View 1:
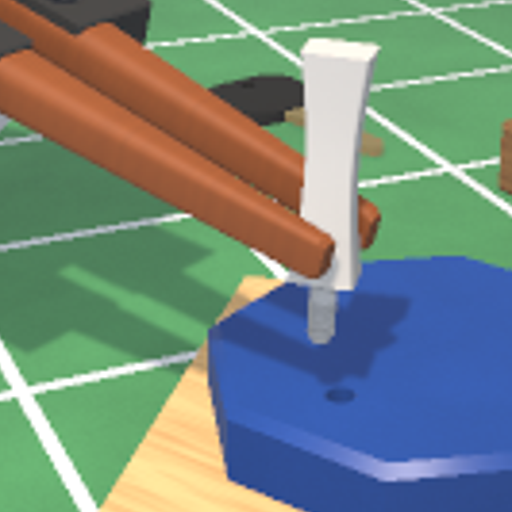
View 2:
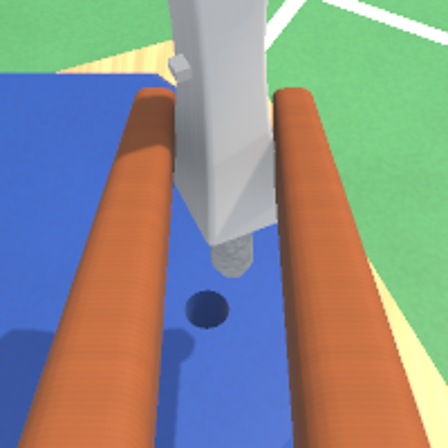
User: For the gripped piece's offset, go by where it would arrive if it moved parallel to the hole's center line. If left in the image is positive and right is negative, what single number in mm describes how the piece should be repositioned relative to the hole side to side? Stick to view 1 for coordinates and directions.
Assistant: -3.0 mm
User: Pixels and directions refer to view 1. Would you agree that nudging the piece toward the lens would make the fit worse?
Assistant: Yes
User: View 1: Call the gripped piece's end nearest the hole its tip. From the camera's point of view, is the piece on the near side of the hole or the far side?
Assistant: The near side.
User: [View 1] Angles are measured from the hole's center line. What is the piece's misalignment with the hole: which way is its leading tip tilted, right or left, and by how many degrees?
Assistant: Left, 3.1 degrees
